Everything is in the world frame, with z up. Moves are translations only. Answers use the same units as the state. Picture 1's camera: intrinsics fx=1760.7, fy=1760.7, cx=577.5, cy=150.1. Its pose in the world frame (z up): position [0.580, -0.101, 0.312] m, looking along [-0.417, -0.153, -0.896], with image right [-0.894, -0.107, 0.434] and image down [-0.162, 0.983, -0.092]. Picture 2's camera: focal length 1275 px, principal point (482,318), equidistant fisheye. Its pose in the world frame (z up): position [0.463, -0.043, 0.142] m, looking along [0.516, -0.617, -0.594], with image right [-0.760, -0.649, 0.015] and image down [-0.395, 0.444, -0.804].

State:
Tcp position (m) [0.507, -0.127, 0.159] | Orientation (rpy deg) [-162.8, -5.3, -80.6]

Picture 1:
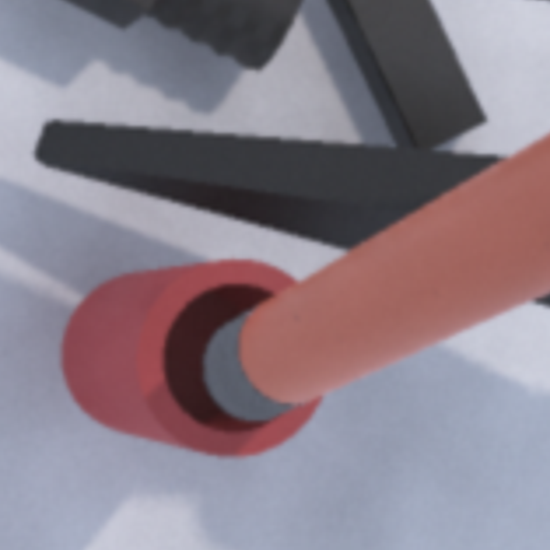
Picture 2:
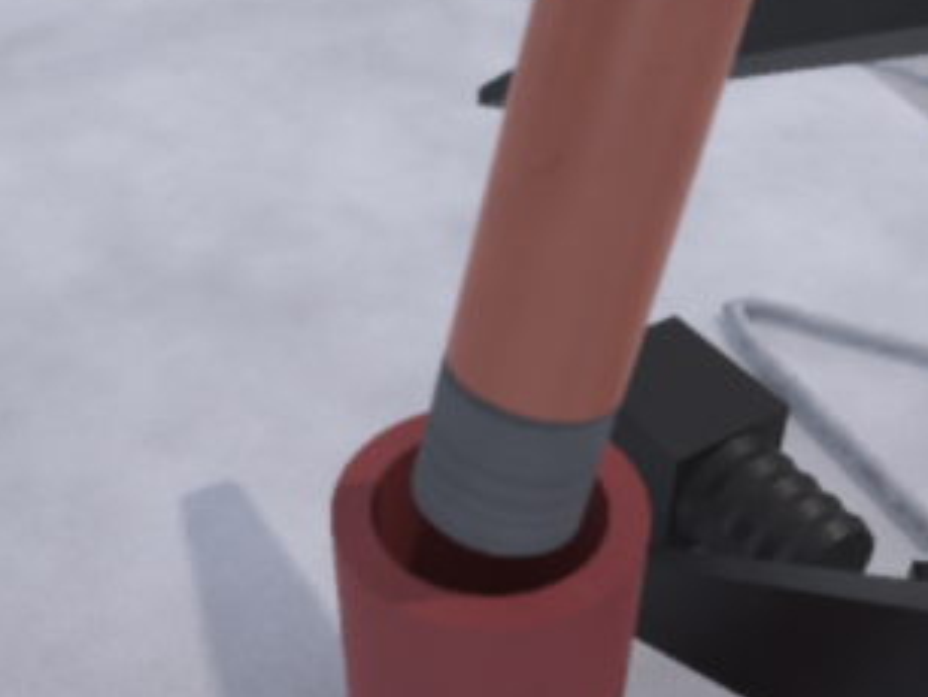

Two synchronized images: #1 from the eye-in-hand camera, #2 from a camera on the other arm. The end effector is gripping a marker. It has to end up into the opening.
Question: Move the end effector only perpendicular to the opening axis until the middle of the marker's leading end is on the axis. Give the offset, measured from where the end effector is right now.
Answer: [0.002, -0.002, 0.000]
